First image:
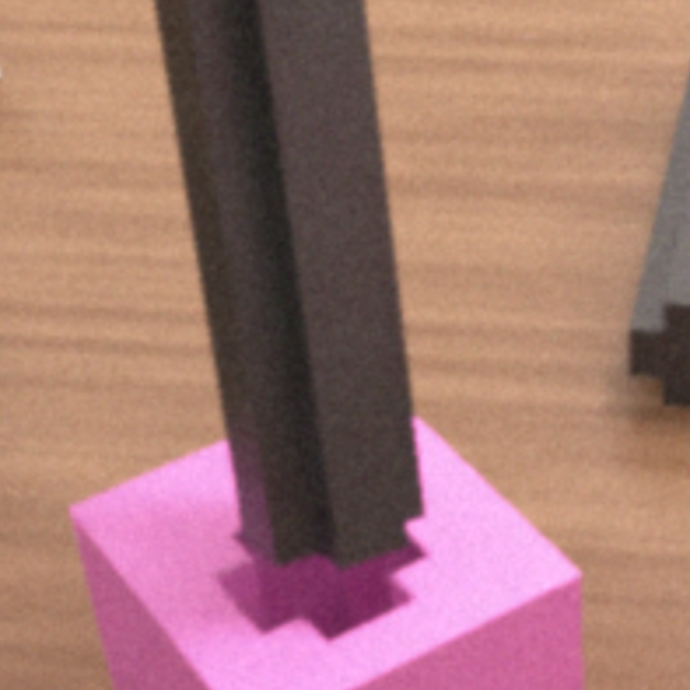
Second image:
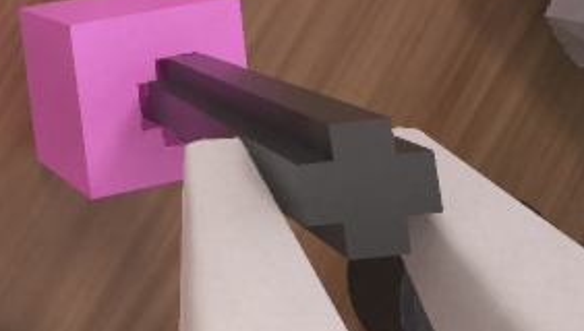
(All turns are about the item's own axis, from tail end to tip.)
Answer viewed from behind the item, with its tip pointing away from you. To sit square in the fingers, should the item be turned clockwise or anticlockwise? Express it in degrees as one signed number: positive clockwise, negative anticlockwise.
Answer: 2.7
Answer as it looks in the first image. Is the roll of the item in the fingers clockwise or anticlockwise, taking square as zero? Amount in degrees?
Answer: anticlockwise, 2.7 deg
